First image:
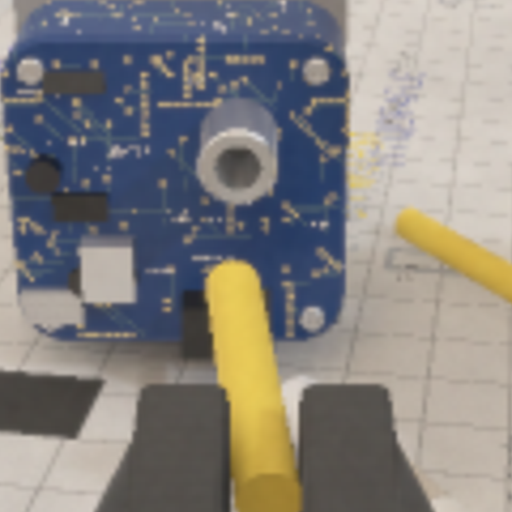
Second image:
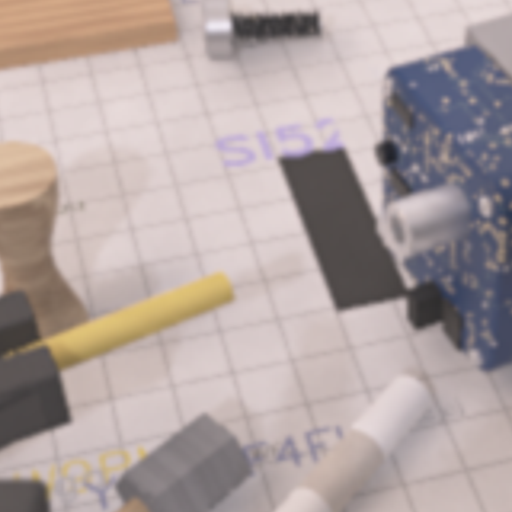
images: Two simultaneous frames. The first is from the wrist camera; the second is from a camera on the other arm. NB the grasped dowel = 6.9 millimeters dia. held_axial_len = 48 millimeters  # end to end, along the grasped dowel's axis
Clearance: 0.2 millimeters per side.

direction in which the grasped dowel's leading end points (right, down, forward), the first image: [-0.10, -0.46, 0.89]
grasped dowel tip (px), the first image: (232, 285)
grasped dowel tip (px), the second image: (226, 286)
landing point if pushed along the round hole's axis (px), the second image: (397, 230)
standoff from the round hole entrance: 39 mm
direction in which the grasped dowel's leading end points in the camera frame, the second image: [0.86, -0.38, 0.33]
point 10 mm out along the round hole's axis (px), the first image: (236, 194)
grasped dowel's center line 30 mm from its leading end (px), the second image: (91, 340)
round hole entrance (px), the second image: (397, 230)
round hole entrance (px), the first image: (237, 168)

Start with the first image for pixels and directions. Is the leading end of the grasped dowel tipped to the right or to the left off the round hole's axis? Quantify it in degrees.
left, 5°
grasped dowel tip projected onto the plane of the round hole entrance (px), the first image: (237, 168)
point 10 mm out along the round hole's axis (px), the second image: (354, 244)

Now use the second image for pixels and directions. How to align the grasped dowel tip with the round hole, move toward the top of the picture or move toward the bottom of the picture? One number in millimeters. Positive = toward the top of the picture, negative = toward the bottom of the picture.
0
